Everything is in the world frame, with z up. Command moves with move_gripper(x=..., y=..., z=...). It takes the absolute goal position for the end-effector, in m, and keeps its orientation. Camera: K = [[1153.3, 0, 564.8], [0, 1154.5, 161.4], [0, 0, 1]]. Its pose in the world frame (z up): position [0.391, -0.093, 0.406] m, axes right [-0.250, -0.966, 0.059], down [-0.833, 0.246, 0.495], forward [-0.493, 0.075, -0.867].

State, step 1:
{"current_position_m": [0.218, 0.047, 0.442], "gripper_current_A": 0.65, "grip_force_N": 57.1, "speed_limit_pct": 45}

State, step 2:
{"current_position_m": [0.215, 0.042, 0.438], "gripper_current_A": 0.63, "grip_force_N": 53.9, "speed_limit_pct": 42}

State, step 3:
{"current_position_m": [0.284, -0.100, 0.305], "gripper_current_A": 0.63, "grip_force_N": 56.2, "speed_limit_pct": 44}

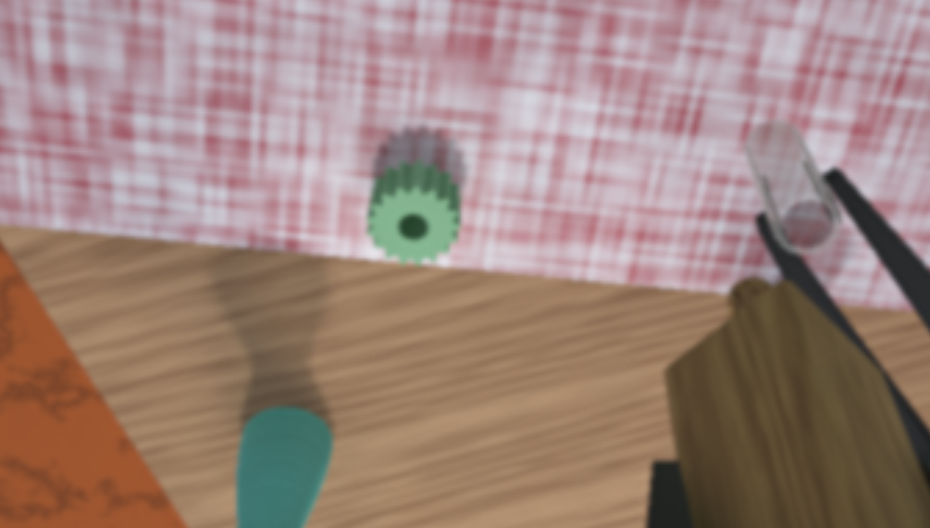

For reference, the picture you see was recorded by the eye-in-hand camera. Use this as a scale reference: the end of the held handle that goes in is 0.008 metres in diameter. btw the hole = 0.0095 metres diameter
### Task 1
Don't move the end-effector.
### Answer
move_gripper(x=0.284, y=-0.100, z=0.305)

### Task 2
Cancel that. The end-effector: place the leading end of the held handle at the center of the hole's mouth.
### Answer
move_gripper(x=0.275, y=-0.114, z=0.277)
